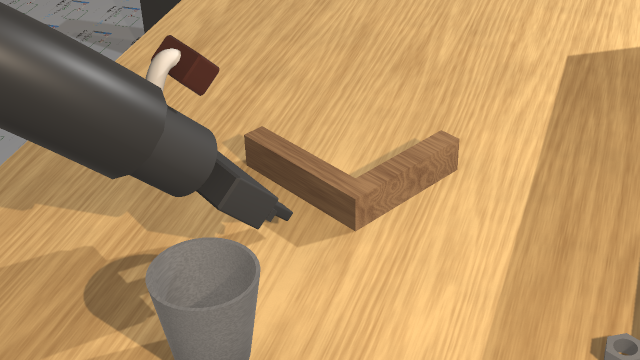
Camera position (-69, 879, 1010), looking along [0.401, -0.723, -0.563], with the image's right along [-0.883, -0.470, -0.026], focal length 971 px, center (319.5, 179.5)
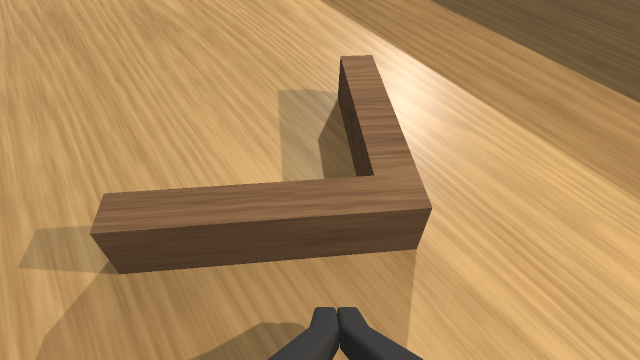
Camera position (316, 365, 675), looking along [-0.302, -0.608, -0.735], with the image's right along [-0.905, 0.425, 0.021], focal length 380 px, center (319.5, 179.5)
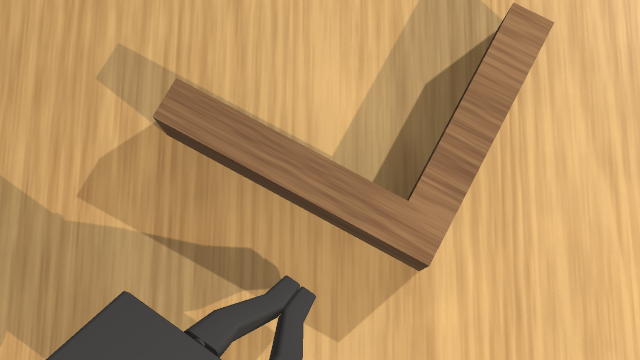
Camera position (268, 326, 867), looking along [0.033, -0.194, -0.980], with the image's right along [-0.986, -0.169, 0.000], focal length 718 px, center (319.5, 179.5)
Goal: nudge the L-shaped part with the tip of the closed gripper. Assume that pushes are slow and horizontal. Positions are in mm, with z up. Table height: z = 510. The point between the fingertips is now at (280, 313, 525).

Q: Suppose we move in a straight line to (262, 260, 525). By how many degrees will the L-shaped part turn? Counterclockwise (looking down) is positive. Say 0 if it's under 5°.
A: 0
